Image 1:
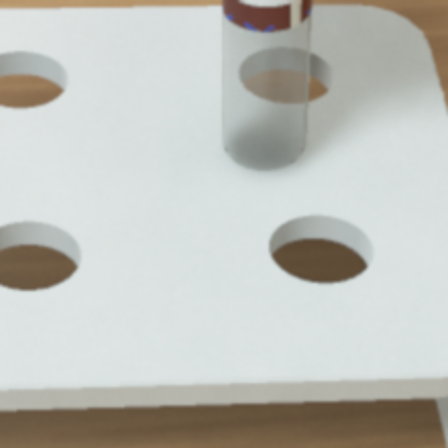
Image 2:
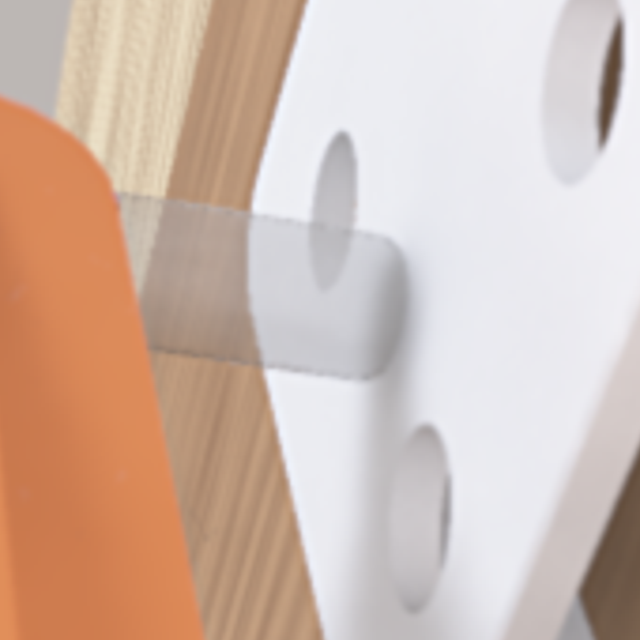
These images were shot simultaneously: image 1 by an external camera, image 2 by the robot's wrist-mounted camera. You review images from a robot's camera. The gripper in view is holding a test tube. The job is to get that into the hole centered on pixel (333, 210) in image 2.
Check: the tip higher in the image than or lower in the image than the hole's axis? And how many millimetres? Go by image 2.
Lower, 7 mm
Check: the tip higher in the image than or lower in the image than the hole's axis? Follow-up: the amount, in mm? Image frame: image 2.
Lower, 7 mm
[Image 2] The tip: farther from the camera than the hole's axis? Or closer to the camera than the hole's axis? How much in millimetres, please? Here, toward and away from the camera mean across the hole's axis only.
Closer, 18 mm
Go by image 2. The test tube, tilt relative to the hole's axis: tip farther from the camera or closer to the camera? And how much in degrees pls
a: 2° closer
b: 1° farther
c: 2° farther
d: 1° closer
c
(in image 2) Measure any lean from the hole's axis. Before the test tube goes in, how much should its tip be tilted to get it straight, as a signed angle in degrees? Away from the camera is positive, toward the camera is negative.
-2°
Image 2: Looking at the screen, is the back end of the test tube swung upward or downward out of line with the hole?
upward
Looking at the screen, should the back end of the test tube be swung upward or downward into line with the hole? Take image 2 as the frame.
downward
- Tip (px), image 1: [264, 147]
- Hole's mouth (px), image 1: [321, 248]
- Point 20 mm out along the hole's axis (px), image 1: [337, 114]
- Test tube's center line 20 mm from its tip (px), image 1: [266, 13]
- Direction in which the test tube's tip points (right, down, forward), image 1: [0.03, 0.68, 0.74]
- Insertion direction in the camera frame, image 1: [-0.03, 0.68, 0.74]
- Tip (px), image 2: [382, 309]
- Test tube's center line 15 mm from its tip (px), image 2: [181, 278]
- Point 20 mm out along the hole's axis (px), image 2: [84, 183]
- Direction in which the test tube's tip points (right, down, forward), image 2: [0.98, 0.15, 0.15]
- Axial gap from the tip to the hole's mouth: 1 mm
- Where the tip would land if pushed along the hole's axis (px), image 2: [393, 311]
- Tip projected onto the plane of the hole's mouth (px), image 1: [263, 152]
